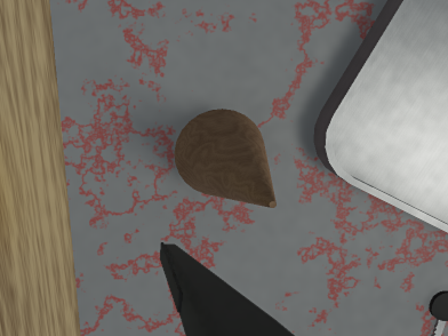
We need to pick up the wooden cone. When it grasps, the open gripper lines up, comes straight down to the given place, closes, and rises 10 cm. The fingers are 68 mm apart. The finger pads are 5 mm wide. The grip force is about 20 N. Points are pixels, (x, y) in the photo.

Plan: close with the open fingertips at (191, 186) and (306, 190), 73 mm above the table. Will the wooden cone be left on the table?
No
